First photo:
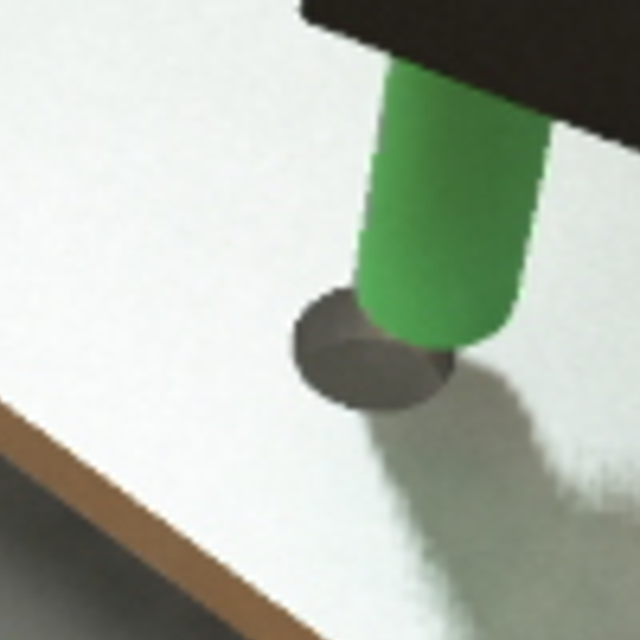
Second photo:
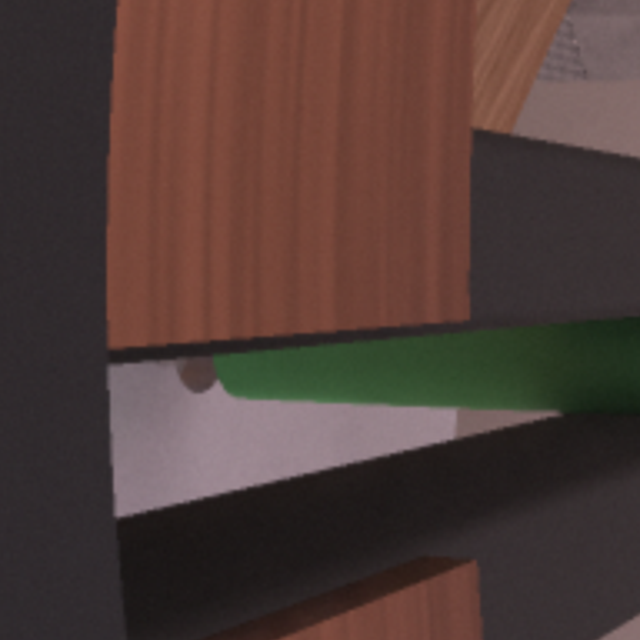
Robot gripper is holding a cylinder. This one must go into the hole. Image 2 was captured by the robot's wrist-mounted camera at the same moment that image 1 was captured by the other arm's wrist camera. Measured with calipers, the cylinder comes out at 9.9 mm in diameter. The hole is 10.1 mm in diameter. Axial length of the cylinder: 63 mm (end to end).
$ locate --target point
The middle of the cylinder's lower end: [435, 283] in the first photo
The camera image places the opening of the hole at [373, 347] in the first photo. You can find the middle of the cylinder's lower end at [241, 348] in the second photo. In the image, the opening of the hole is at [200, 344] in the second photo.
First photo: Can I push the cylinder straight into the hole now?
No. Swing the cylinder's tail end 2° left, pivoting on its tip. Shift the cylinder 0.0033 m left and 0.0010 m to the far side. Then guide it straight in.
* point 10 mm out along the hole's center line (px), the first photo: [384, 241]
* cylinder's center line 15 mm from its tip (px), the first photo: [465, 121]
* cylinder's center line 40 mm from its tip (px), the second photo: [590, 358]
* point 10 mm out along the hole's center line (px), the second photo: [276, 347]
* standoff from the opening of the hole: 0.0078 m
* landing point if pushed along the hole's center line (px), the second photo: [181, 346]
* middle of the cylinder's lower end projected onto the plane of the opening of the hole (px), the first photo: [426, 366]
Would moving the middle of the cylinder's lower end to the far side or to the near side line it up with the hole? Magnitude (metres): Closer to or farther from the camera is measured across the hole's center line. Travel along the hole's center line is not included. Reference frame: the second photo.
far side, 0.0034 m
